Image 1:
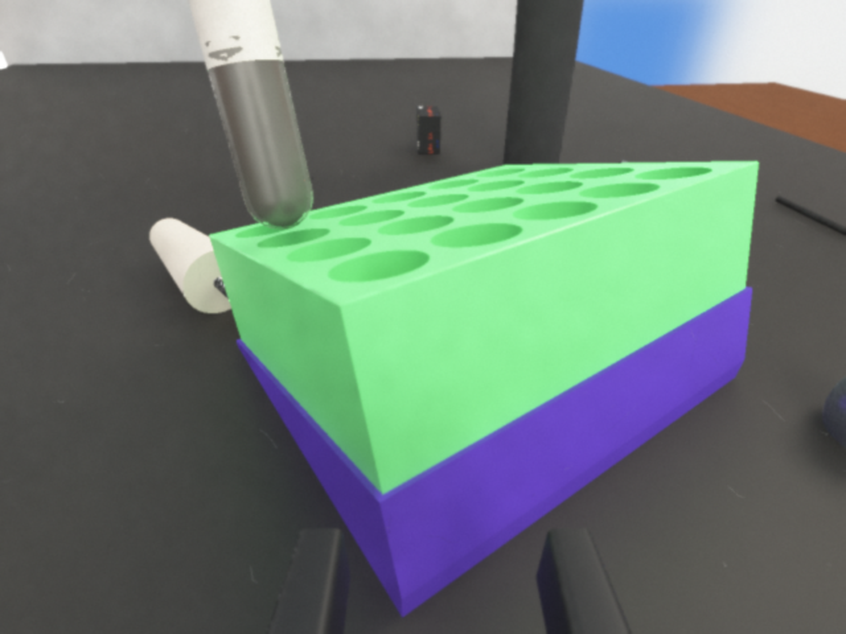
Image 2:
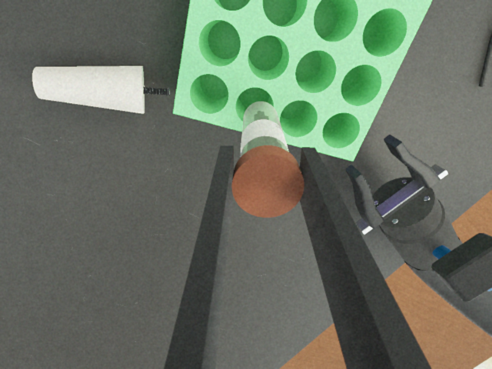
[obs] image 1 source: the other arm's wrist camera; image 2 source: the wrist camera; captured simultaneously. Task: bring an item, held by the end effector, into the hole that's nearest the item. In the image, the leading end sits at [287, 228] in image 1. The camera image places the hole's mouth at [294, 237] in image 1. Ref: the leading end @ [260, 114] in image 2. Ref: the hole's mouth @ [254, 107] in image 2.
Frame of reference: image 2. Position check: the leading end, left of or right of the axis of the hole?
Right

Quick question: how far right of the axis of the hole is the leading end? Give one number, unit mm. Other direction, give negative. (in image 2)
4

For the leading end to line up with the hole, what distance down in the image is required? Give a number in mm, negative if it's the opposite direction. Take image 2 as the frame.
-4
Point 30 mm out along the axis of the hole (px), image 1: [271, 145]
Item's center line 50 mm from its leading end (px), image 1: [243, 57]
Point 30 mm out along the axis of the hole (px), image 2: [255, 120]
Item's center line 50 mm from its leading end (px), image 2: [263, 142]
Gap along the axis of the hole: 4 mm
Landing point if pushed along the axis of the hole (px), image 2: [259, 113]
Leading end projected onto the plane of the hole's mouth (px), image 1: [290, 241]

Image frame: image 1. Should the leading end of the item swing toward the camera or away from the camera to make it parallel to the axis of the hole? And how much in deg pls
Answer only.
0 degrees
